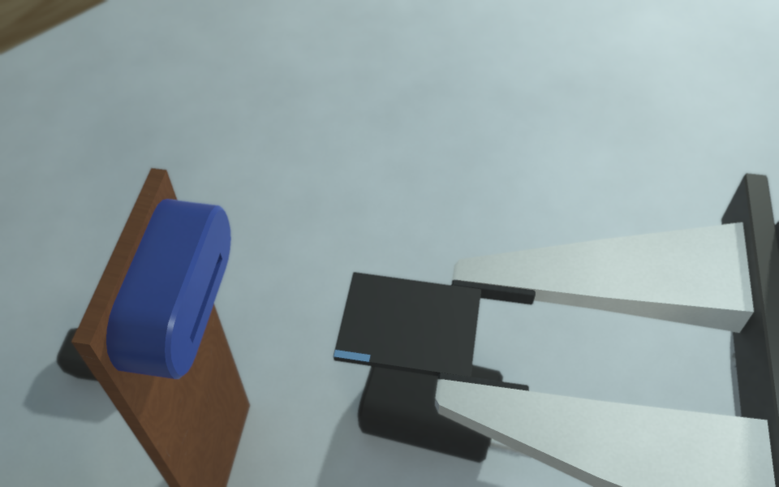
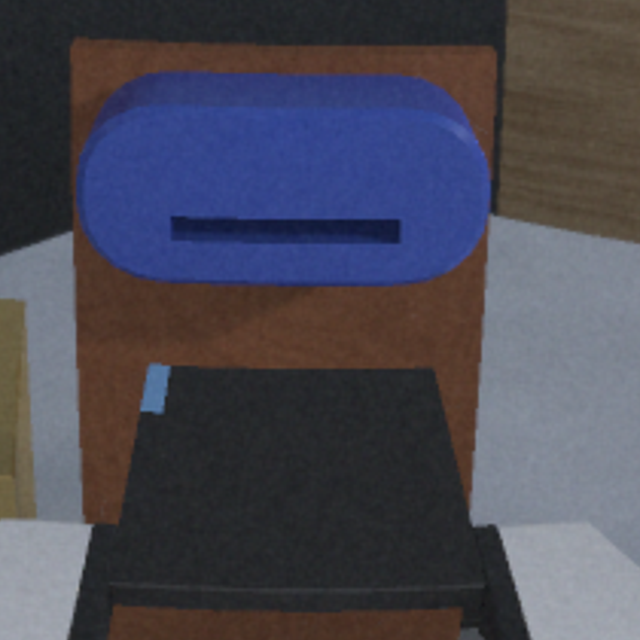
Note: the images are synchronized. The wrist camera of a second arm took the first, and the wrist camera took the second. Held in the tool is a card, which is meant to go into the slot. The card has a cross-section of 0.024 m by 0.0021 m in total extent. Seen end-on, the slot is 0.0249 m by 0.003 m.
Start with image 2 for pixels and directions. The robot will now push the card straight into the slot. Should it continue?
Yes. It's lined up and straight, so slide it straight in.

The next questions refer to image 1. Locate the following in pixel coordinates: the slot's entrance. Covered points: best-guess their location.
(206, 296)

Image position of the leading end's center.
(343, 314)

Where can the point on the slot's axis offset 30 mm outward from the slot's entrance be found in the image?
(326, 312)

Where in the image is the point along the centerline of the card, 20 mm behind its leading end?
(425, 326)

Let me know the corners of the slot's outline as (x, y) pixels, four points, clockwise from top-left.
(220, 252), (222, 259), (192, 343), (189, 337)

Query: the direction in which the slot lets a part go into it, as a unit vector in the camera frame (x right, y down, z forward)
[-0.99, -0.12, 0.11]

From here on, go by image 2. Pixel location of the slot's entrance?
(285, 231)

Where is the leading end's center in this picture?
(291, 377)

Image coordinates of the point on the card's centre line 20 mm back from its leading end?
(294, 504)

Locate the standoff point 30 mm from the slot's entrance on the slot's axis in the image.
(289, 356)

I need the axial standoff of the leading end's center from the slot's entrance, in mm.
34.2

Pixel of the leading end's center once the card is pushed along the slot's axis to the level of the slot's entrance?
(286, 231)

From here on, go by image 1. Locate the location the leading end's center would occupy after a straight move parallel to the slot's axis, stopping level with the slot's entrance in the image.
(206, 296)
